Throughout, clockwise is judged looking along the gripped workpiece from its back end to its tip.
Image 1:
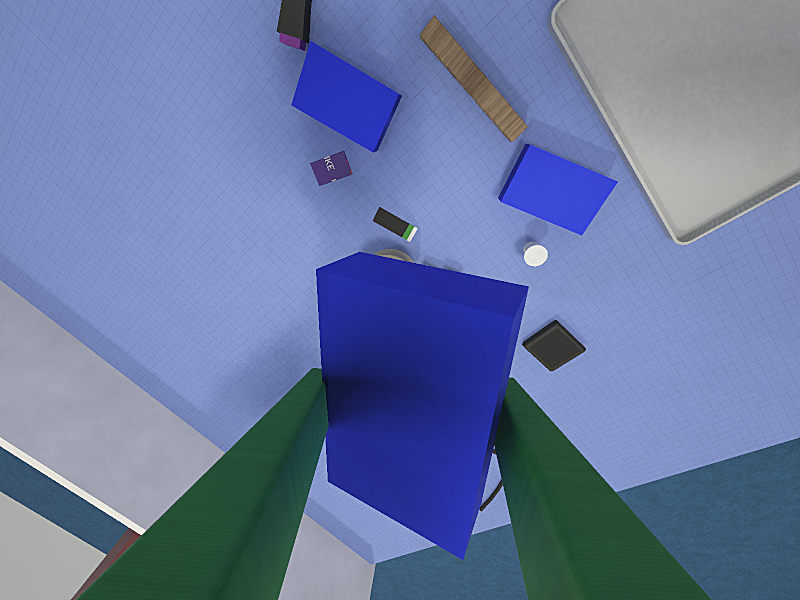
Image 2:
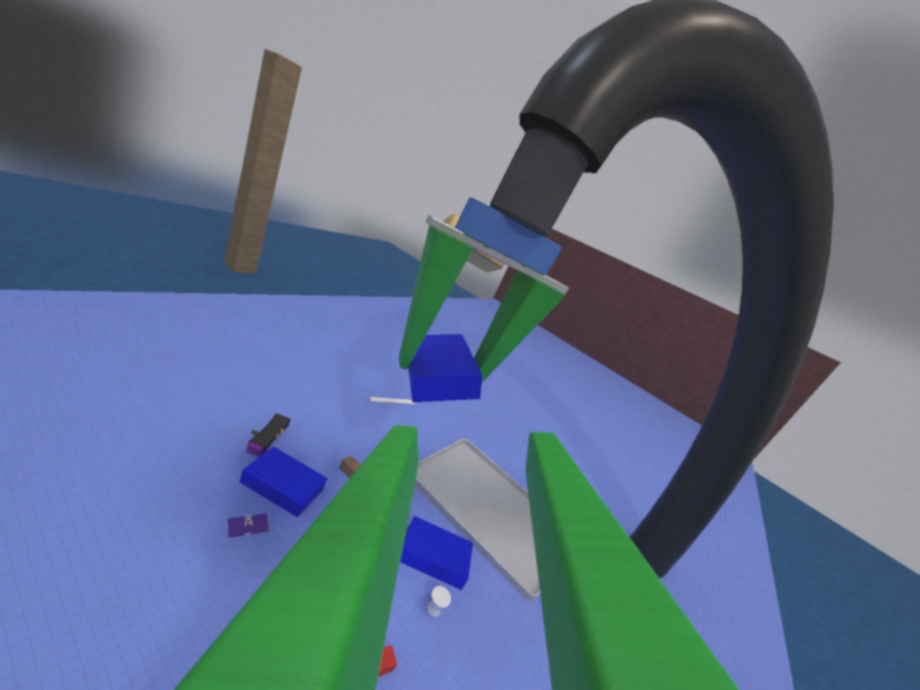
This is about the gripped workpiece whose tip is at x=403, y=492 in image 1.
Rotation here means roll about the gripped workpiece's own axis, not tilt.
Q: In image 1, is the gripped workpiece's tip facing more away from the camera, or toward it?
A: Away
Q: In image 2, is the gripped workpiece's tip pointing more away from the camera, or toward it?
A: Toward
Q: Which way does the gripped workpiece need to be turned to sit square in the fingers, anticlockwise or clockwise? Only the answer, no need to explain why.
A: Anticlockwise
